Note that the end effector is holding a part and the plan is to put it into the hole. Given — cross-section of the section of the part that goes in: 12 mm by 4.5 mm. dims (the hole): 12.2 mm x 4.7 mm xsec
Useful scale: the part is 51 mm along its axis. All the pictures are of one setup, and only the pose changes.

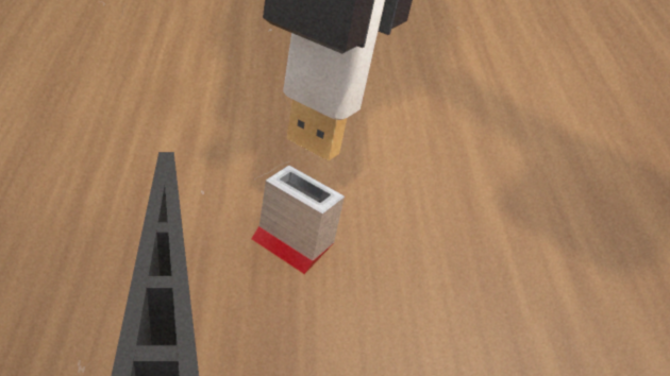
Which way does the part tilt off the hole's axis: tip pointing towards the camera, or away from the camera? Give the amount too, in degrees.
0°
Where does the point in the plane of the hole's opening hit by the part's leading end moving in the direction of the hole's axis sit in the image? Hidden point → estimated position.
(304, 187)

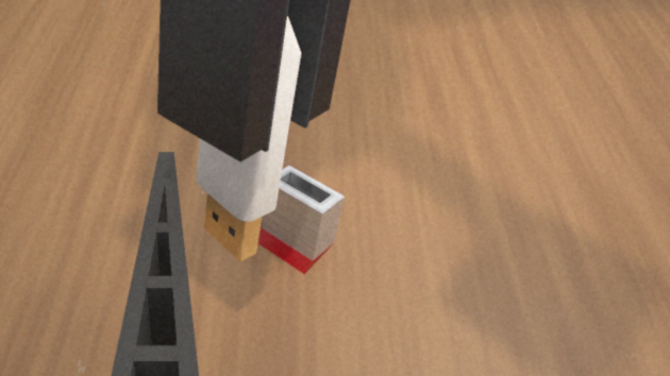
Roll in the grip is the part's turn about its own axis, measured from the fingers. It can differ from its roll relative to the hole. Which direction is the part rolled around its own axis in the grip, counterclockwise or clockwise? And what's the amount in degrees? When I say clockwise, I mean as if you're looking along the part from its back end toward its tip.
clockwise, 9°
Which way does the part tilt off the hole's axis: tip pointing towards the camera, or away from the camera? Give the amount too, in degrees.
0°
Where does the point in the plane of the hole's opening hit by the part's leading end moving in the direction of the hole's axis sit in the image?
(228, 247)
